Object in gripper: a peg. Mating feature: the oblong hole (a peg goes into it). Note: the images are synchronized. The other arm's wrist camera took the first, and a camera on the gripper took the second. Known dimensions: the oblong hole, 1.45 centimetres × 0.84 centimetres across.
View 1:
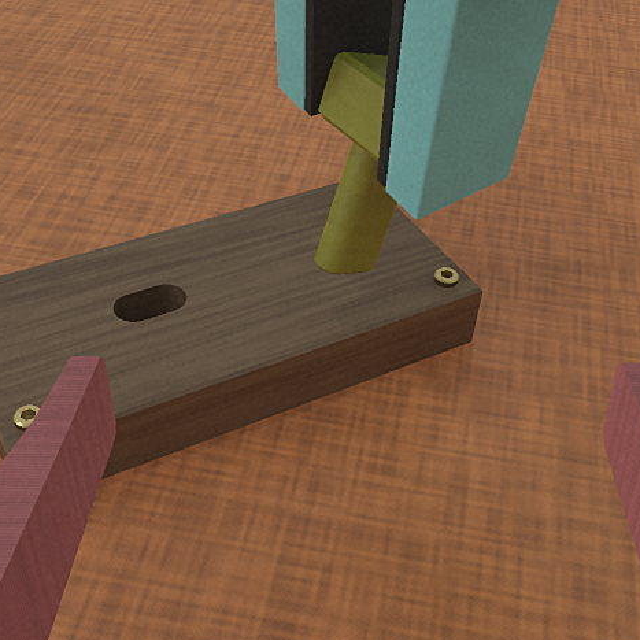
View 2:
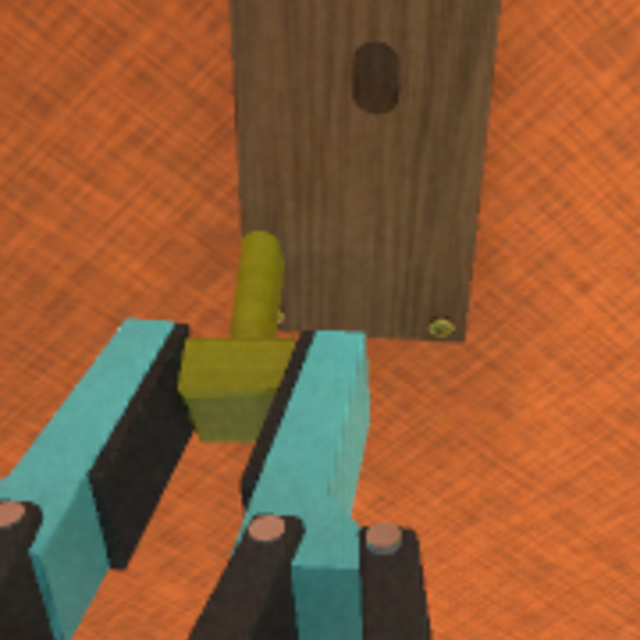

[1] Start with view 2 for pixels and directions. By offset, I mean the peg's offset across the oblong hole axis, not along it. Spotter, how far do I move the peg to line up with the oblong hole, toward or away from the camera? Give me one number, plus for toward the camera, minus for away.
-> +34.0 mm
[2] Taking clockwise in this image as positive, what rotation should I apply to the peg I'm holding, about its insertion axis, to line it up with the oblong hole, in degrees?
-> +4.8°
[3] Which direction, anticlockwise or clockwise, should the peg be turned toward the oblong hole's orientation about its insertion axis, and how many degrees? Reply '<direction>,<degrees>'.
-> clockwise,4.8
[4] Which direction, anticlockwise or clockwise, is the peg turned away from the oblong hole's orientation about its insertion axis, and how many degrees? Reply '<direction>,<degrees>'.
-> anticlockwise,4.8
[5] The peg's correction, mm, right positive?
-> 13.1 mm
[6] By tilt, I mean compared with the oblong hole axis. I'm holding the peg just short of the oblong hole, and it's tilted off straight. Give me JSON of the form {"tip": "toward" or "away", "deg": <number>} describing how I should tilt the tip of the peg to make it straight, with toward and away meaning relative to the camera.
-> {"tip": "away", "deg": 16.3}
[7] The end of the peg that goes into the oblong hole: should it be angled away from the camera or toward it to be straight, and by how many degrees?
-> Away from the camera, 16.3°
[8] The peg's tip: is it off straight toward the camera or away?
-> Toward, by 16.3°.
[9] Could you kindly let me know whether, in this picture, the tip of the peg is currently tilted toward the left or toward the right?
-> The tip is tilted toward the left.
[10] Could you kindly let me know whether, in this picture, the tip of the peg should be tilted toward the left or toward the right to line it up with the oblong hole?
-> The tip should be tilted toward the right.
